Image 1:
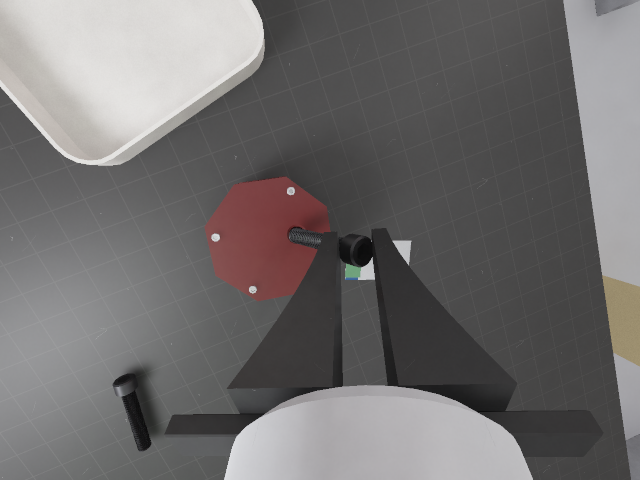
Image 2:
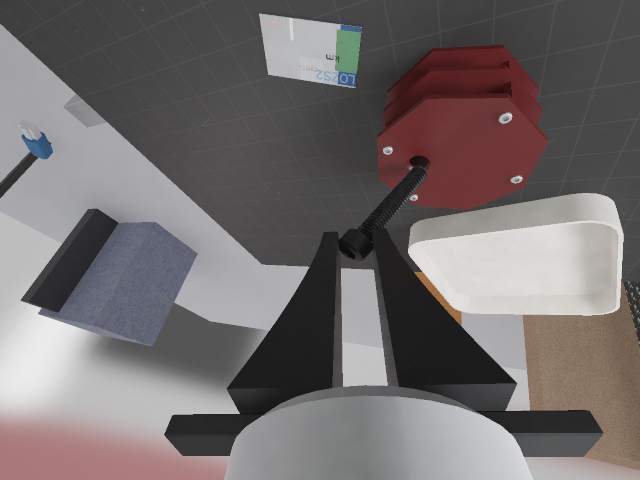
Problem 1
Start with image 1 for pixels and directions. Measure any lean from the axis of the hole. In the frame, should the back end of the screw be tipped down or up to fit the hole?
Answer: down
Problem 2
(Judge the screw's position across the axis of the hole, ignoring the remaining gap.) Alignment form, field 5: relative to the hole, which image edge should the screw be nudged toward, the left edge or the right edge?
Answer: Right edge
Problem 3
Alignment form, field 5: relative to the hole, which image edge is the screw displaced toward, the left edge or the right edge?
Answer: Left edge
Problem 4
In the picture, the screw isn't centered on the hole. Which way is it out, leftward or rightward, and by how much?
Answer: Leftward, 1.7 mm
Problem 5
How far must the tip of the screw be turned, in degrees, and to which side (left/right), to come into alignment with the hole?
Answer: 27.0 degrees, right
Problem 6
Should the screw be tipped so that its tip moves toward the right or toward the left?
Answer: Its tip should move toward the right.
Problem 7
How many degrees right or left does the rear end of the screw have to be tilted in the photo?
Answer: 27.0° left.
